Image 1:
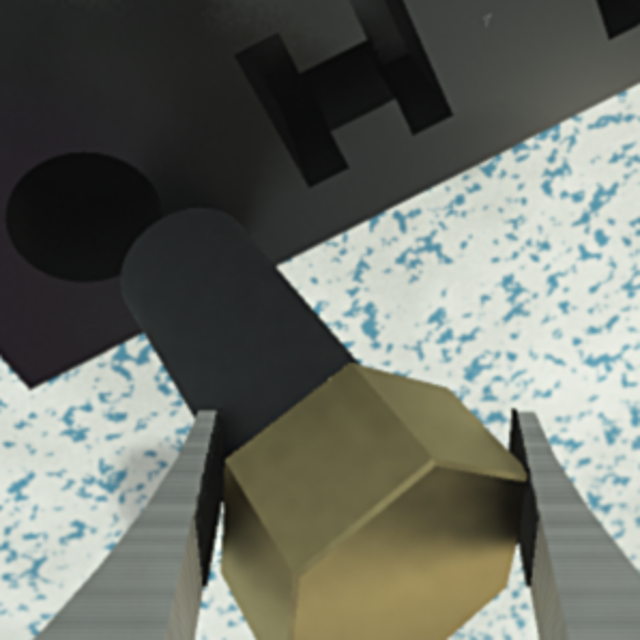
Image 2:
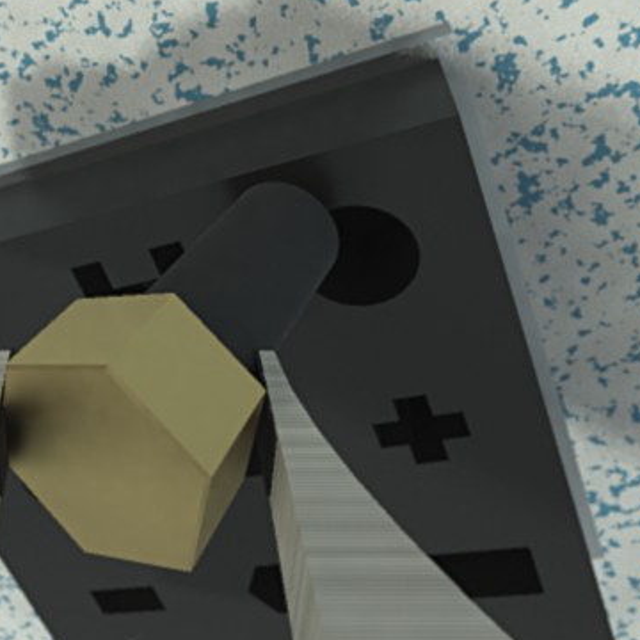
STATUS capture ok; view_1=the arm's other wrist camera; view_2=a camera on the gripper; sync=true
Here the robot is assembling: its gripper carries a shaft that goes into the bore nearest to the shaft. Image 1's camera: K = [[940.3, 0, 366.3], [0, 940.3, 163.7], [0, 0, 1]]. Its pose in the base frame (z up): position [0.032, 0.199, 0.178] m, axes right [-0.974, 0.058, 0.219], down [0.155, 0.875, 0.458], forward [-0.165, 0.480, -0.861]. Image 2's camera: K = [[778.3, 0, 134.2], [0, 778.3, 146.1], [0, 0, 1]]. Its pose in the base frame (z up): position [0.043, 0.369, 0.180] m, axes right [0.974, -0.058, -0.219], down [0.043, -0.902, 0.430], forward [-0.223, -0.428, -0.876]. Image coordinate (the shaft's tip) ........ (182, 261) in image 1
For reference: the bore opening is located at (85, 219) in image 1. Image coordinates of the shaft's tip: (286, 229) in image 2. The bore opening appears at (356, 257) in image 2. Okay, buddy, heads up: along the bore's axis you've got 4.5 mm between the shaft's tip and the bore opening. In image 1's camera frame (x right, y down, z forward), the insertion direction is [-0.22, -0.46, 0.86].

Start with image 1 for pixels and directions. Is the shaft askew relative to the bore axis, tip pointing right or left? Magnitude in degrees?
Left, 18°

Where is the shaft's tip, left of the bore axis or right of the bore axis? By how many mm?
Right, 15.4 mm

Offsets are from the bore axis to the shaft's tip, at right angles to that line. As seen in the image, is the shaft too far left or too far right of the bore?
Too far right

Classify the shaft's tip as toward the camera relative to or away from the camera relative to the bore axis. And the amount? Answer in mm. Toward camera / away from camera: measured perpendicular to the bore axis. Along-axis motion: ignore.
Away, 6.0 mm

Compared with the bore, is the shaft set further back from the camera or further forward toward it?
Further back
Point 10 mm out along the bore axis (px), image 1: (83, 252)
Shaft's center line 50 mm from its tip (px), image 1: (327, 461)
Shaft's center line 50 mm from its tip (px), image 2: (167, 376)
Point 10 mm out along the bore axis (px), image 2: (358, 285)
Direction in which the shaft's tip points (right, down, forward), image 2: [0.51, -0.36, 0.78]
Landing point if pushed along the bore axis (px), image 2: (287, 217)
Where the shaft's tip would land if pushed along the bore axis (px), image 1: (181, 247)
